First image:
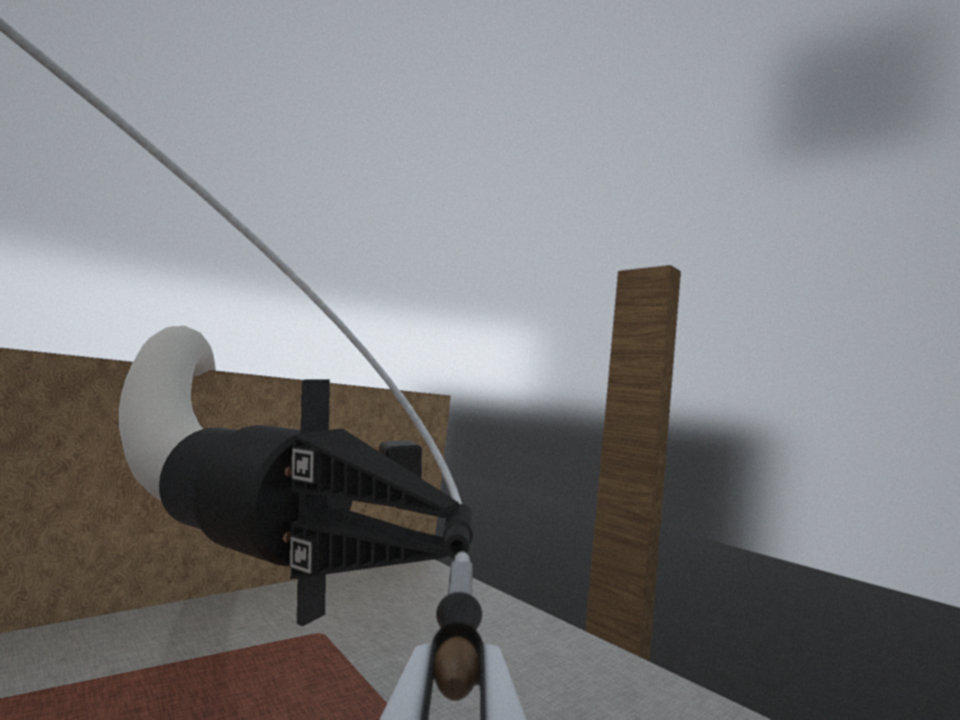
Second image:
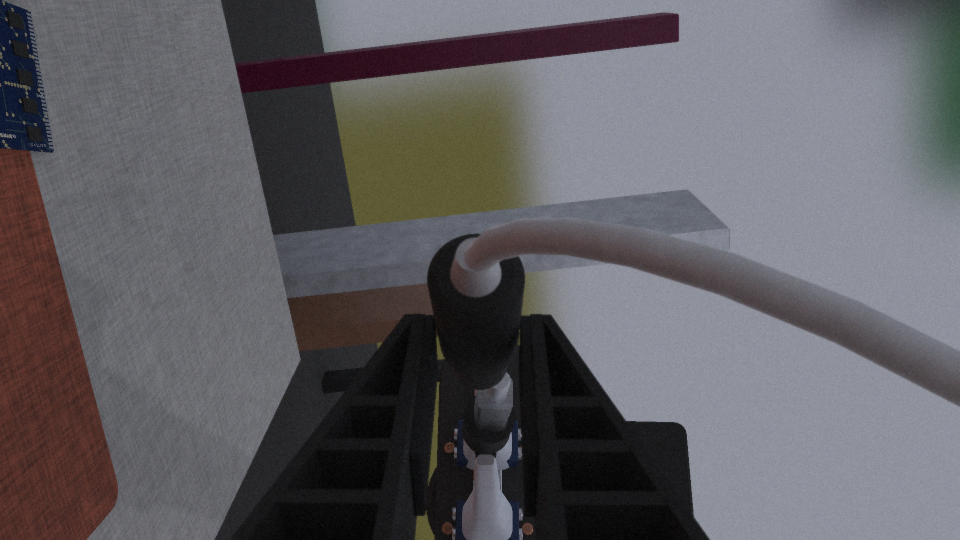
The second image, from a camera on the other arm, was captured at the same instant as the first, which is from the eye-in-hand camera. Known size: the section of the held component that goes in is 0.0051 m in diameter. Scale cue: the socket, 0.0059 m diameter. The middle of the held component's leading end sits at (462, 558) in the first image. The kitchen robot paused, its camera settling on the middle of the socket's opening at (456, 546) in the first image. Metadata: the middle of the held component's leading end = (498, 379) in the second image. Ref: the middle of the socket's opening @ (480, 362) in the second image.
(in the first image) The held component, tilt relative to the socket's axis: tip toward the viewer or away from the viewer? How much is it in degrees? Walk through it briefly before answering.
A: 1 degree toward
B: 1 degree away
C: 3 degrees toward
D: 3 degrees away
If it were straight, the held component would be seen about 21° from end-on
It's seen about 24° from end-on
Its rear end leans 24 - 21 = 3° away from the viewer, so its tip points toward the viewer
=> C
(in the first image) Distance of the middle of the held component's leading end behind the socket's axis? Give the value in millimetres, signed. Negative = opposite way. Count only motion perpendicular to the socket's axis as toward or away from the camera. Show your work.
The first image: tip at (462, 558), socket at (456, 546)
The second image: tip at (498, 379), socket at (480, 362)
Let g be the gap along the axis, d the offset away from the first image's camera, and s the offset to the right in the first image
s ≈ 2.5 mm
In the first image it looks 3.7 mm out along the axis: 0.34 g + 0.94 d - 0.02 s = 3.7
In the second image it looks 3.8 mm across the axis (right is positive): -1.0 d - 0.01 s = 3.8
Solving: g = 21.6 mm, d = -3.8 mm
=> -3.8
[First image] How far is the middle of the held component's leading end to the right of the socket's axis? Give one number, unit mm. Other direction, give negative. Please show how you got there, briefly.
Tip at (462, 558), socket at (456, 546)
Gap along the axis ≈ 21.8 mm
Pushed straight in, it lands at (463, 537)
Its miss has a component of 6.1 px to the right
Scale that way ≈ 2.45 px/mm
Offset = 6.1 / 2.45 = 2.5 mm
=> +2.5
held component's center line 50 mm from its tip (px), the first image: (457, 639)
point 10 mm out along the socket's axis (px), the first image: (455, 556)
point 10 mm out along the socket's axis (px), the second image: (480, 377)
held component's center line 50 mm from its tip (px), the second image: (486, 426)
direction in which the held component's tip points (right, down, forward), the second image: [0.04, -0.40, -0.92]
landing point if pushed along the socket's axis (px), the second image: (500, 348)
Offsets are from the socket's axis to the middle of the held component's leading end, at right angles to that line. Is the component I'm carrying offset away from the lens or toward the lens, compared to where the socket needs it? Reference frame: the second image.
It's offset away from the lens.
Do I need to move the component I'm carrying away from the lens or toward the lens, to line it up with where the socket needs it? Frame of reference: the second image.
I need to move it toward the lens.
